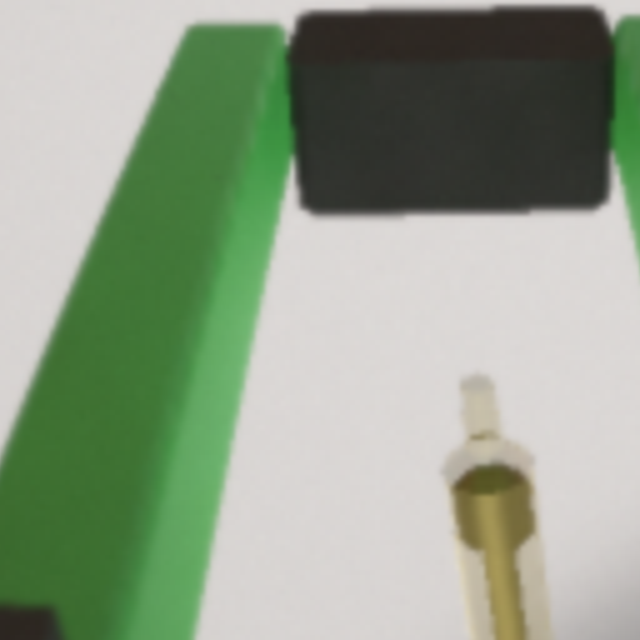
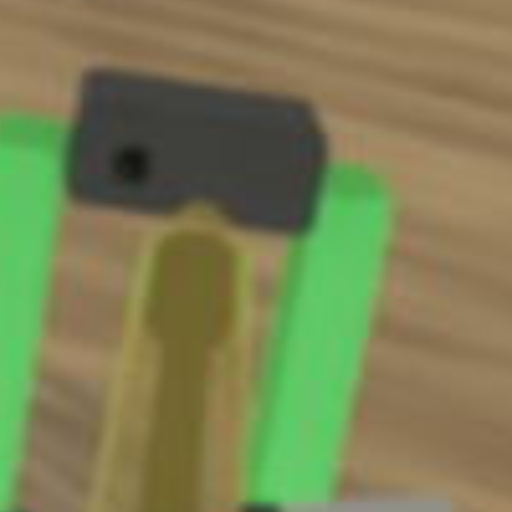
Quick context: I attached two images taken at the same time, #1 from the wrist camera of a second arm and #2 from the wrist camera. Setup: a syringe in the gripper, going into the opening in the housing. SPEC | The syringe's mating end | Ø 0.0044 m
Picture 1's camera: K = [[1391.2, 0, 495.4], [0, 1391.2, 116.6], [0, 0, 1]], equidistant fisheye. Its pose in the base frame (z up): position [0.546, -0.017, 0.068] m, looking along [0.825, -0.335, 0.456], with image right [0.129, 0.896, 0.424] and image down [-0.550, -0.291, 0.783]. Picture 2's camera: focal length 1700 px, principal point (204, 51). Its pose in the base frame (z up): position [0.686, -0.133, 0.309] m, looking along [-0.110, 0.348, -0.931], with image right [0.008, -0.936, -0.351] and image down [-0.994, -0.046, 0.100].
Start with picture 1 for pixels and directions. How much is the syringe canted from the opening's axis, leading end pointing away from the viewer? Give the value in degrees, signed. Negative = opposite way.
1
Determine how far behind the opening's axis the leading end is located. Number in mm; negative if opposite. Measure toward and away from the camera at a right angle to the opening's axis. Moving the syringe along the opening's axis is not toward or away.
3.6
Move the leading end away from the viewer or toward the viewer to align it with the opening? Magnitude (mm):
toward, 3.6 mm
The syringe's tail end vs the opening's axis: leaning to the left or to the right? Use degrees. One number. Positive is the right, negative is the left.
5
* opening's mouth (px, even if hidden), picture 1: (533, 188)
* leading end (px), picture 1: (476, 382)
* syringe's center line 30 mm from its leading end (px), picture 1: (503, 584)
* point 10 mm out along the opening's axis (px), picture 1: (532, 277)
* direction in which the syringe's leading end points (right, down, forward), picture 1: [-0.10, -0.91, -0.41]
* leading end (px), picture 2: (200, 219)
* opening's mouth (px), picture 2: (132, 165)
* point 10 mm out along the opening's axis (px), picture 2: (134, 194)
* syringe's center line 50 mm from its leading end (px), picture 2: (172, 471)
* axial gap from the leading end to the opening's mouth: 25.7 mm
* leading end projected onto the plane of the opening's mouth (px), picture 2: (188, 141)
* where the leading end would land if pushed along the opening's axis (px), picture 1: (473, 171)
